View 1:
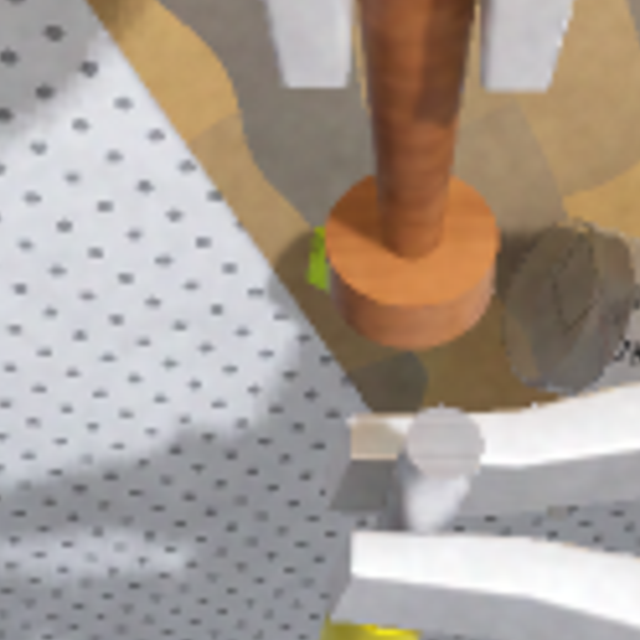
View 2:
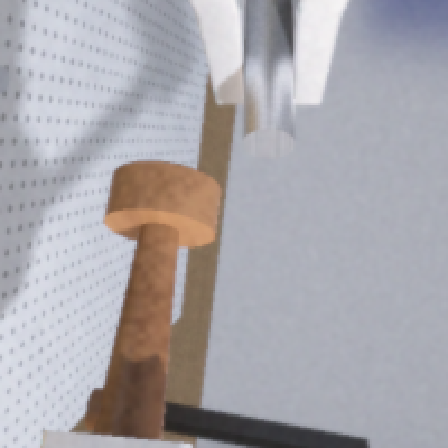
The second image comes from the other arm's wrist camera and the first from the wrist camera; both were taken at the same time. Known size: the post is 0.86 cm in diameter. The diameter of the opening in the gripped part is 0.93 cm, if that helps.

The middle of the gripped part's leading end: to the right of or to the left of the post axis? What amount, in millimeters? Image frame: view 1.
9 mm left

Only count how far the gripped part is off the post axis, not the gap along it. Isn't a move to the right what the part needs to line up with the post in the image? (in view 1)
Yes

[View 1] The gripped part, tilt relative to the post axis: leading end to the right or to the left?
Right

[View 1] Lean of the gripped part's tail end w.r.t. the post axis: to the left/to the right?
Left

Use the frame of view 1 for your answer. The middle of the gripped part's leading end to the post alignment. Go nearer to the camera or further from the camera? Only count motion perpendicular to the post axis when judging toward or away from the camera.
Nearer

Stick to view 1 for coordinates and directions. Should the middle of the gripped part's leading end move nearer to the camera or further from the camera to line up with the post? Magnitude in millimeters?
15 mm nearer

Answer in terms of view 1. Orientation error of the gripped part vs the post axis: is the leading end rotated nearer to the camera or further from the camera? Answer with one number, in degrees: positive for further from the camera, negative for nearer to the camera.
-2.6

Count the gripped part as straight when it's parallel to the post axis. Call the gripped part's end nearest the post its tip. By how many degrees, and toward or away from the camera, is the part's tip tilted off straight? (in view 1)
2.6 degrees, toward the camera.
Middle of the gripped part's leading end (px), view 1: [410, 280]
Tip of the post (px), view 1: [444, 442]
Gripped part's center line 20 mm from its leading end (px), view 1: [413, 161]
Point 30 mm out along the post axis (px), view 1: [498, 307]
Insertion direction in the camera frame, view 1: [-0.11, 0.44, 0.89]
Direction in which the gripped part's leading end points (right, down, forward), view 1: [0.01, 0.52, 0.86]
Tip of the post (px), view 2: [268, 144]
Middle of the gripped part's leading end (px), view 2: [167, 183]
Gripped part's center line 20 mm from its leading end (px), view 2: [148, 301]
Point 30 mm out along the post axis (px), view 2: [268, 319]
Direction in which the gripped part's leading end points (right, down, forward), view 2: [0.09, -0.93, 0.34]
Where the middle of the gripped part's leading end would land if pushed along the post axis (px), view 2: [169, 156]
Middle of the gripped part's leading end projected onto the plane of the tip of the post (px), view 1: [403, 303]

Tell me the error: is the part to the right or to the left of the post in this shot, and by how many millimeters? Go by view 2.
To the left, 16 millimeters

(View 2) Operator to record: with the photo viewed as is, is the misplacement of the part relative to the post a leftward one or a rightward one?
Leftward
